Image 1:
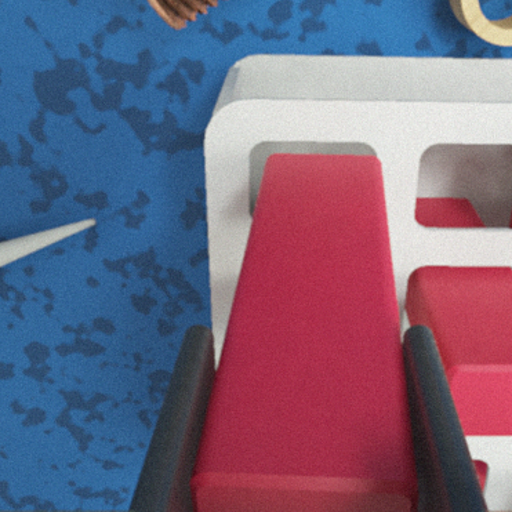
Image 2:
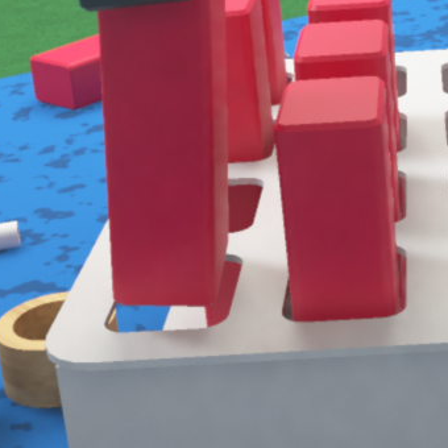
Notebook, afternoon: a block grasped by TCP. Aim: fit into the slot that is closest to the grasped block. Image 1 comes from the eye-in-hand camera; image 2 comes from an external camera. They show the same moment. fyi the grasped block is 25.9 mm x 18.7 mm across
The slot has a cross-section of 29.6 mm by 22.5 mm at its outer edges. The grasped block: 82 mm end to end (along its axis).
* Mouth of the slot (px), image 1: (312, 186)
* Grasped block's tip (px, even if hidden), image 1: (323, 189)
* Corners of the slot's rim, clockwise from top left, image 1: (248, 140), (379, 141), (372, 230), (249, 229)
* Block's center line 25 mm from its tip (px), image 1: (319, 252)
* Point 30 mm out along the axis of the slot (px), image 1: (317, 250)
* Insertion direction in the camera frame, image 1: [-0.03, -0.39, 0.92]
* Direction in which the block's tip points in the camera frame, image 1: [0.05, -0.48, 0.87]
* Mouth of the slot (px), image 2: (176, 291)
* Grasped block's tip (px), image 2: (173, 271)
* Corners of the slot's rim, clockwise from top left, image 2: (133, 259), (245, 252), (225, 326), (99, 334)
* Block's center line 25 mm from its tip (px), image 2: (169, 151)
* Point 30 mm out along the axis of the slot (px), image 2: (157, 141)
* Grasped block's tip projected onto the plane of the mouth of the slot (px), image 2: (175, 285)
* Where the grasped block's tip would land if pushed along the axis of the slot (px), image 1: (322, 184)
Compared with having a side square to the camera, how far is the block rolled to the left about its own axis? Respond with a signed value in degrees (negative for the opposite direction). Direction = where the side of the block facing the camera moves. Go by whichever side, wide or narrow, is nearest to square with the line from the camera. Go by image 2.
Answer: 9
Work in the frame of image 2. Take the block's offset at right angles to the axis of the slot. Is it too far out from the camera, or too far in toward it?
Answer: Too far out from the camera, 2.5 mm.
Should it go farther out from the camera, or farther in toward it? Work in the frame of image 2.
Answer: Farther in toward the camera, 2.5 mm.
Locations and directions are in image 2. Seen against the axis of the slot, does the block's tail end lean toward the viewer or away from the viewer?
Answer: Toward
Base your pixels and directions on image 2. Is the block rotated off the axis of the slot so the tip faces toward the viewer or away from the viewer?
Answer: Away
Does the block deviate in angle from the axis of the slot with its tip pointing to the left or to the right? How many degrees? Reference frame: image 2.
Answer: 5° left
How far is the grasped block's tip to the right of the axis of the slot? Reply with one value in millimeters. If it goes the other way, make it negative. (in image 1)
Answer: 2.4
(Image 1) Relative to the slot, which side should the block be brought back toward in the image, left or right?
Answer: Left
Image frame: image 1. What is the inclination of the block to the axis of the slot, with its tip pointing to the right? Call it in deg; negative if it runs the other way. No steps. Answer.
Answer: 5
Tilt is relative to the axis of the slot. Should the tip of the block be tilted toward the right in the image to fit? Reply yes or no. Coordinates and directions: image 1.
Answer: no
